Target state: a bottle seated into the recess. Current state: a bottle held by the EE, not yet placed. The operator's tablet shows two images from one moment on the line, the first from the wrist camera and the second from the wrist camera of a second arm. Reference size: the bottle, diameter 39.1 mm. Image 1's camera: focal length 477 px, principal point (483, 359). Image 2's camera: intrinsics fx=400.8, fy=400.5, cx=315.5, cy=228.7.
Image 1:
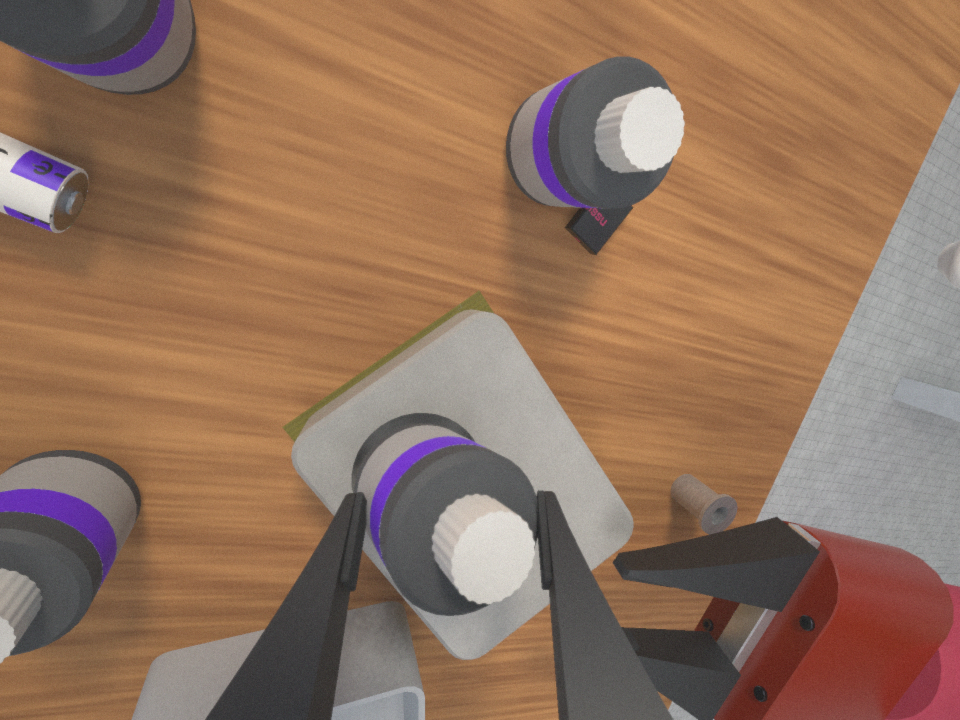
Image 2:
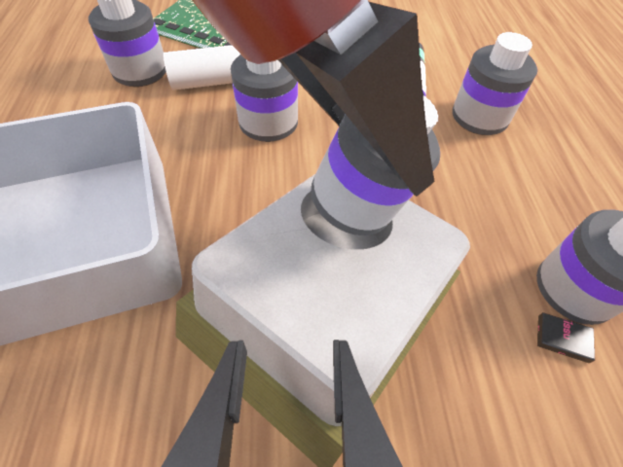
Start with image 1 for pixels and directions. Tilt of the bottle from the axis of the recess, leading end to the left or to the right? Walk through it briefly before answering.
Leading end at (416, 483)
50 mm back along its center line: (483, 546)
If it were straight, that would be at (432, 574)
The difference has a component of 55.4 px to the right
At about 4.68 px/mm, that's 55.4 / 4.68 = 11.8 mm
Its rear end leans asin(11.8 / 50) = 14° that way, so its leading end points to the left
=> Left
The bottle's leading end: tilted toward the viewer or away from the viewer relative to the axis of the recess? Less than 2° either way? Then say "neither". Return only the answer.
Away
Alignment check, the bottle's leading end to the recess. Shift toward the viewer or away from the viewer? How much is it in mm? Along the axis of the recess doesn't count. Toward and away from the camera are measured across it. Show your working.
Image 1: leading end at (416, 483), recess at (419, 477)
Image 2: leading end at (350, 200), recess at (347, 214)
Let g be the gap along the axis, d the offset away from image 1's camera, and s the offset to the right in image 1
s ≈ -1.4 mm
In image 1 it looks 1.8 mm out along the axis: 0.37 g + 0.93 d + 0.01 s = 1.8
In image 2 it looks 6.3 mm out along the axis: 0.75 g - 0.45 d - 0.48 s = 6.3
Solving: g = 7.0 mm, d = -0.8 mm
=> 0.8 mm away
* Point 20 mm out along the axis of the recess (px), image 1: (424, 502)
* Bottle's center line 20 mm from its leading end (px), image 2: (369, 172)
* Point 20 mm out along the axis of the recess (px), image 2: (357, 180)
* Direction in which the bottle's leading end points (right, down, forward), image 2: [-0.31, 0.52, 0.79]
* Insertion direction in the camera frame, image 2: [-0.17, 0.69, 0.70]
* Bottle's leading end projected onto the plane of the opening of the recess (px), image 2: (347, 211)
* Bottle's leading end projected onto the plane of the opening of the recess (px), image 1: (414, 475)
